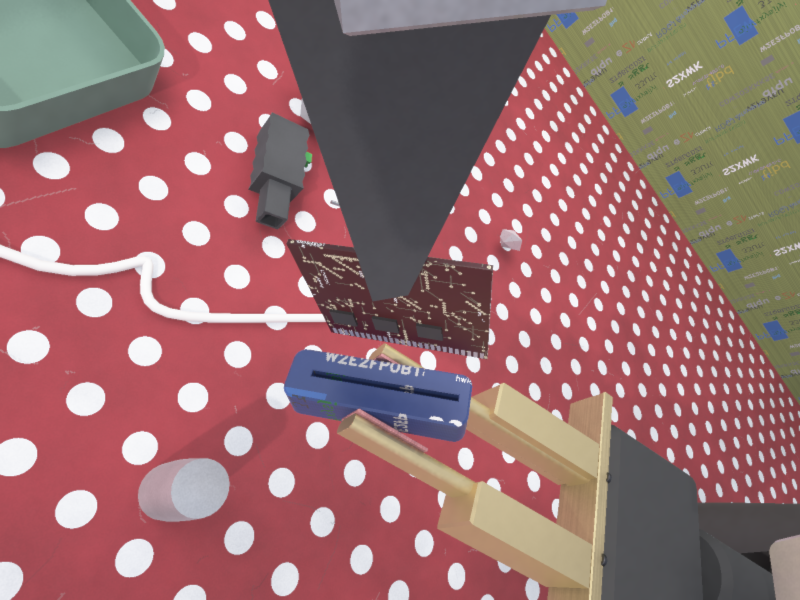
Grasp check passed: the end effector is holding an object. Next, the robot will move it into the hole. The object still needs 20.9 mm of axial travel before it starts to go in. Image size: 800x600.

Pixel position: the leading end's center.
(406, 343)

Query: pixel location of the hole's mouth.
(383, 384)

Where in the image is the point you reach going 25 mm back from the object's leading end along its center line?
(397, 304)

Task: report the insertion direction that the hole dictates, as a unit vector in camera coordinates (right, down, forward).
[0.03, 0.58, 0.81]

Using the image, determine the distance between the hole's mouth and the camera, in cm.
18.0 cm

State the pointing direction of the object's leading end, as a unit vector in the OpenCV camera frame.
[0.12, 0.53, 0.84]

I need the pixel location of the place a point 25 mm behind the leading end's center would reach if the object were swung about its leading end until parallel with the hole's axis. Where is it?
(405, 300)

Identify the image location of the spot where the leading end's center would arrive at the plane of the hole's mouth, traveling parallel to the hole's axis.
(407, 372)

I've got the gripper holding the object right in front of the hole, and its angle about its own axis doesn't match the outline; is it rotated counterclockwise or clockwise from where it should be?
It's rotated 3° clockwise from where it should be.

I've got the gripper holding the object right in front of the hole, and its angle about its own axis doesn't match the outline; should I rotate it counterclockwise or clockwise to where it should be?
Rotate it 3° counterclockwise.

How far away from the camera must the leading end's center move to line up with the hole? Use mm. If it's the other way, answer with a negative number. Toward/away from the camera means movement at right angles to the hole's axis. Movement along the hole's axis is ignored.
-4.2

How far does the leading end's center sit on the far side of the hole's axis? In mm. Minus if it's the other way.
4.2

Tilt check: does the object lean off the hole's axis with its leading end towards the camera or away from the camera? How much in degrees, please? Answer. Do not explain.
away, 3°

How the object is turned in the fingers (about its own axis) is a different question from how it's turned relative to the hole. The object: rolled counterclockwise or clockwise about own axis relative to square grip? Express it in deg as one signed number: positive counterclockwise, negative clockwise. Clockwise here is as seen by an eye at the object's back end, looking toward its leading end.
-26

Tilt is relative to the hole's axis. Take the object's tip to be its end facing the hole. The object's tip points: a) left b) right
b

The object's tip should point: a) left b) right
a
